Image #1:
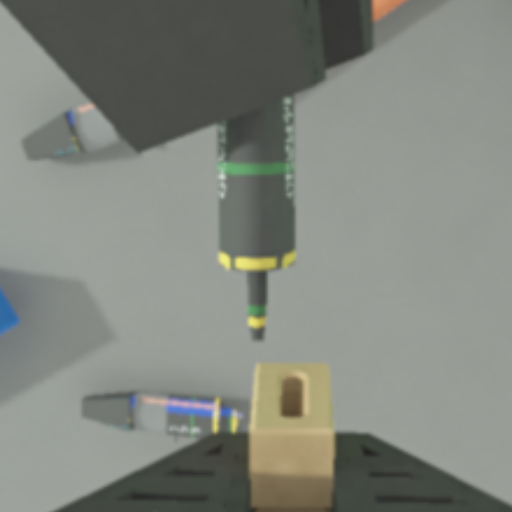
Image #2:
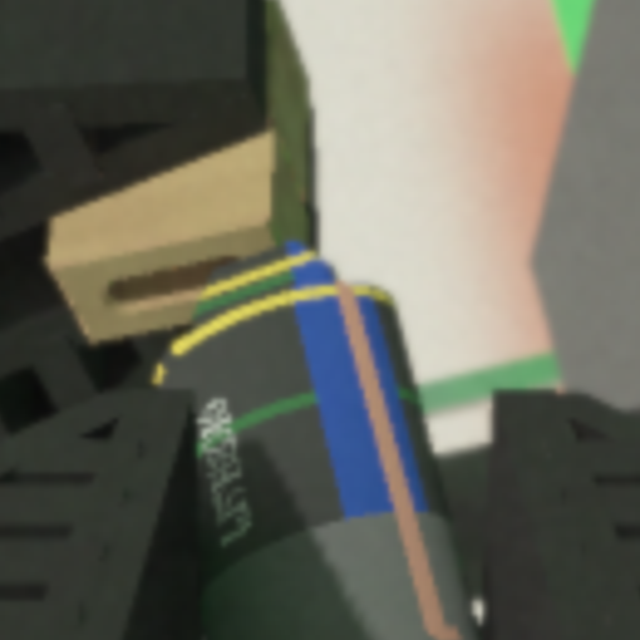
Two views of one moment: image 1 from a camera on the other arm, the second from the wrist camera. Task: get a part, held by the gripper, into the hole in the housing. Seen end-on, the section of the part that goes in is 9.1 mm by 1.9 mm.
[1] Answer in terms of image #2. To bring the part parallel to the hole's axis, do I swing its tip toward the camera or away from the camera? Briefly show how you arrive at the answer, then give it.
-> If it were straight, the part would be seen about 44° from end-on
It's seen about 41° from end-on
Its rear end leans 44 - 41 = 3° toward the camera, so its tip points away from the camera
Answer: Toward
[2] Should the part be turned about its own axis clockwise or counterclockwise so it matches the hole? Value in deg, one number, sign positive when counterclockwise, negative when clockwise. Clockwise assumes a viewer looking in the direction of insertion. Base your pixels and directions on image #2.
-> -1
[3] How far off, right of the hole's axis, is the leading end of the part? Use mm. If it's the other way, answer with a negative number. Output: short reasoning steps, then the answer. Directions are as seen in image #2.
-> Tip at [256, 261], hole at [177, 284]
Gap along the axis ≈ 3.3 mm
Pushed straight in, it lands at [258, 224]
Its miss has a component of 77.6 px right
Scale that way ≈ 15.78 px/mm
Offset = 77.6 / 15.78 = 4.9 mm
Answer: 4.9
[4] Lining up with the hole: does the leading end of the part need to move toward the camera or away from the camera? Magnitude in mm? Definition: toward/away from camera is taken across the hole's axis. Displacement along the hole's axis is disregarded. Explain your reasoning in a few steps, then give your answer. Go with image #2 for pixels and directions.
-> Image #2: tip at [256, 261], hole at [177, 284]
Image #1: tip at [258, 335], hole at [292, 393]
Let g be the gap along the axis, d the offset away from image #2's camera, and s the offset to the right in image #2
s ≈ 4.9 mm
In image #2 it looks -1.8 mm out along the axis: 0.7 g + 0.71 d - 0.02 s = -1.8
In image #1 it looks 5.9 mm out along the axis: 0.9 g - 0.16 d + 0.41 s = 5.9
Solving: g = 3.3 mm, d = -5.7 mm
Answer: Away, 5.7 mm
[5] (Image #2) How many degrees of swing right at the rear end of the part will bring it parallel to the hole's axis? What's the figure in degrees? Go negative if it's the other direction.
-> -10
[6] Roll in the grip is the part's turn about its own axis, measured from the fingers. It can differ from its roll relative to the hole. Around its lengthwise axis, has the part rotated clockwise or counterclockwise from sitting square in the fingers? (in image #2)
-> Counterclockwise
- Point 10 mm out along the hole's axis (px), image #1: [293, 295]
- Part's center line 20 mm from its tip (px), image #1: [256, 124]
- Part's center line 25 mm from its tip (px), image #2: [325, 566]
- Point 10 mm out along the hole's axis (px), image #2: [168, 399]
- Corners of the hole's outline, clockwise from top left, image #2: [102, 287], [240, 258], [251, 282], [115, 310]
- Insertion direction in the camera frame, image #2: [0.03, -0.79, 0.62]
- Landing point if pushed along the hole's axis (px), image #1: [258, 364]
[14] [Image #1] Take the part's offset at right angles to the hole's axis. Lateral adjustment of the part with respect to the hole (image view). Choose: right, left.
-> Right
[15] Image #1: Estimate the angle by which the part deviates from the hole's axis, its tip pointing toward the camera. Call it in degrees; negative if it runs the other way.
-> 11
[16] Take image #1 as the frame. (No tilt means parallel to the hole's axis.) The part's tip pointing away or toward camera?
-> toward
